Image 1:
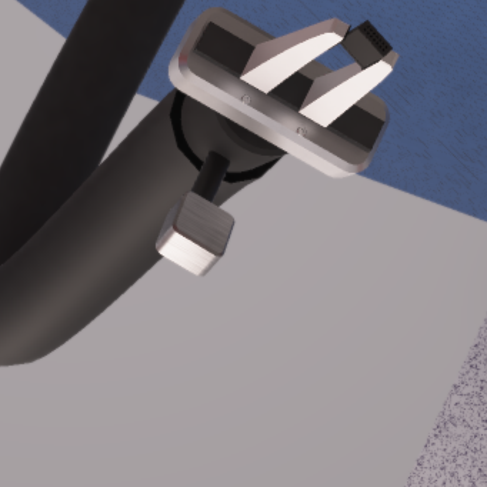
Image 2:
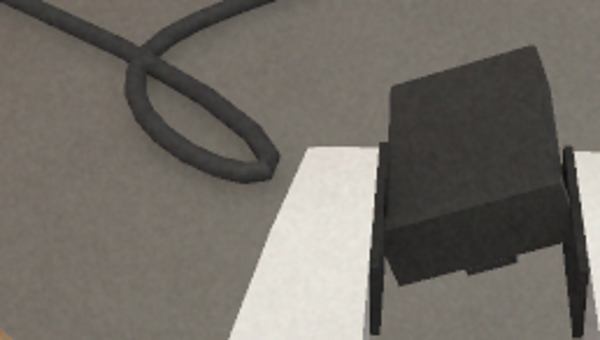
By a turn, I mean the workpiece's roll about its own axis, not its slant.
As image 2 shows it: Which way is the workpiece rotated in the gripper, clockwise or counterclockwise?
counterclockwise

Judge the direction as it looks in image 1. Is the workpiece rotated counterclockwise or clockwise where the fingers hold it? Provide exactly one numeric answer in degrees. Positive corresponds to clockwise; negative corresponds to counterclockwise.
19.7
